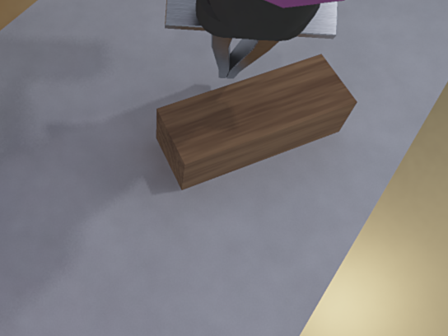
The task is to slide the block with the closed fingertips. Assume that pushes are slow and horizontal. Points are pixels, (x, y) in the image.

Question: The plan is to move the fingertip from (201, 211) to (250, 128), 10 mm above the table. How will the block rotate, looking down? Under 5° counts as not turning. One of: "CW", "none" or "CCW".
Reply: CW
